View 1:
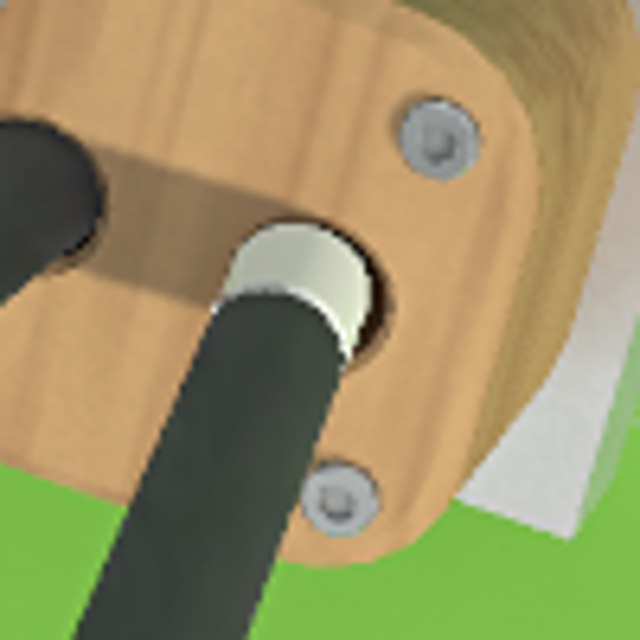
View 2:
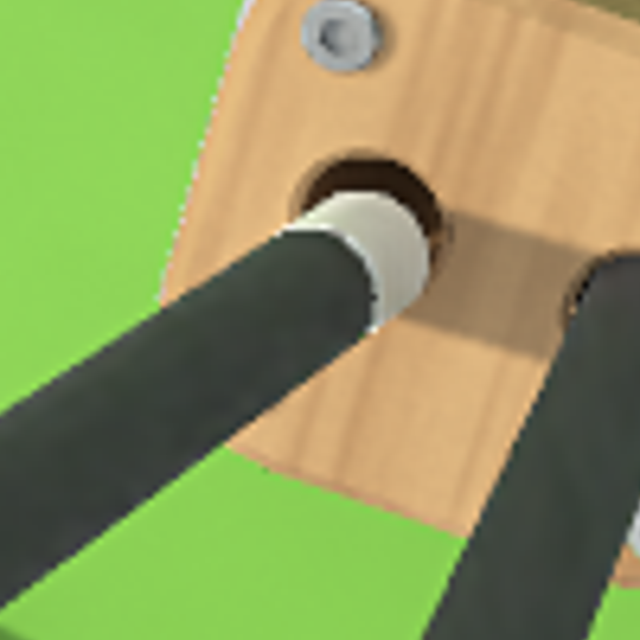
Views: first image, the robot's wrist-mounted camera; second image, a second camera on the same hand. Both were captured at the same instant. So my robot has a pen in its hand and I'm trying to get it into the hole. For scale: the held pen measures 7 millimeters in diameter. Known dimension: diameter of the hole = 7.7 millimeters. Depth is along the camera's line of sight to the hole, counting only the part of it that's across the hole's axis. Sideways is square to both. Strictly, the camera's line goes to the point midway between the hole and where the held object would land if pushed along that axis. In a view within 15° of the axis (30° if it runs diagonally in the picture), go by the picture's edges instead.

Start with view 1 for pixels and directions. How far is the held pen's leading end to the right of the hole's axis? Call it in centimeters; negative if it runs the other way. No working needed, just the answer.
-0.01
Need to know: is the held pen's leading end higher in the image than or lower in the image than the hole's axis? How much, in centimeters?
higher, 0.12 cm
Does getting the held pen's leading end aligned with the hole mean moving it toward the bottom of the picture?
yes
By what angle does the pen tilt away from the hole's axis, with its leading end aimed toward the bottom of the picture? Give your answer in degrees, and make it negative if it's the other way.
-6.7
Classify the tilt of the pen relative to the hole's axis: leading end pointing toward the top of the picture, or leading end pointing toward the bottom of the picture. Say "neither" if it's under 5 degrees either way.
up
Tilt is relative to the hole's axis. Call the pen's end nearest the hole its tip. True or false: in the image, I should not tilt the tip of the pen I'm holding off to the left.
True
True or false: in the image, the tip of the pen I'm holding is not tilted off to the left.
False
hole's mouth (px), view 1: (310, 297)
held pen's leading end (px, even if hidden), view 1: (303, 278)
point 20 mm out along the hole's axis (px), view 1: (196, 412)
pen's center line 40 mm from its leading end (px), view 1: (167, 621)
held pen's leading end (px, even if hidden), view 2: (371, 250)
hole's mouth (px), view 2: (370, 227)
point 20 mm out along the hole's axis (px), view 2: (288, 360)
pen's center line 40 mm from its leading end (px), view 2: (91, 446)
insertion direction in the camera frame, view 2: [0.01, -0.41, 0.91]
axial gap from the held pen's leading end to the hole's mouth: 0.05 cm
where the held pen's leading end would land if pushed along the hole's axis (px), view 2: (373, 247)
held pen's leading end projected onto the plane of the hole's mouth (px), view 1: (306, 275)
